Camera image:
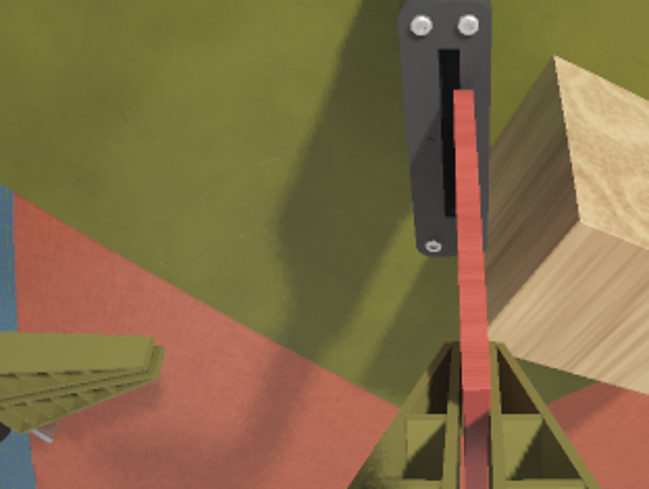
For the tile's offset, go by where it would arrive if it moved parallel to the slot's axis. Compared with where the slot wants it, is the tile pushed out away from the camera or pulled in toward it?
Pushed out
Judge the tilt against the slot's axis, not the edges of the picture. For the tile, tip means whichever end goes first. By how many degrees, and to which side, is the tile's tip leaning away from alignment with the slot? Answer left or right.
2 degrees, left
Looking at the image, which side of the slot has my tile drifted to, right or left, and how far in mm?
Right, 3.5 mm
